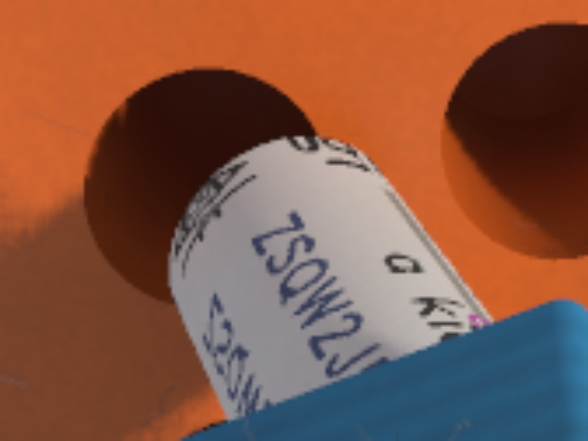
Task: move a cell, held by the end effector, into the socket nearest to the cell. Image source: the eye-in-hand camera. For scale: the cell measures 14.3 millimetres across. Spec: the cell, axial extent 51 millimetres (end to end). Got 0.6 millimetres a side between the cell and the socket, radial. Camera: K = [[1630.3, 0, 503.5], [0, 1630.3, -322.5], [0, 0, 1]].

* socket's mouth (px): [207, 188]
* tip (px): [283, 242]
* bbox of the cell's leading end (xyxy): [167, 133, 392, 350]
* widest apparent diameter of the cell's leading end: 245 px
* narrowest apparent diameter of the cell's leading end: 194 px
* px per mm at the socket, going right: 15.9
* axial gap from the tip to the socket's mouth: 4.1 mm
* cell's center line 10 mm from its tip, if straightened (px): [272, 312]
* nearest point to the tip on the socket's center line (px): [199, 212]
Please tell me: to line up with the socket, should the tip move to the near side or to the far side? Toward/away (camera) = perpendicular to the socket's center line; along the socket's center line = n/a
near side
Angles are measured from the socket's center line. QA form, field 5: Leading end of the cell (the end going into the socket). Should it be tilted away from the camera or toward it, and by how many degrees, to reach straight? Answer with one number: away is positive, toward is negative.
5°
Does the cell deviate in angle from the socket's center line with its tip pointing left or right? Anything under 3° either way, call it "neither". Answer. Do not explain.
left
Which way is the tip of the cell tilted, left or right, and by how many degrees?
Left, 22 degrees
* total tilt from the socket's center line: 23°
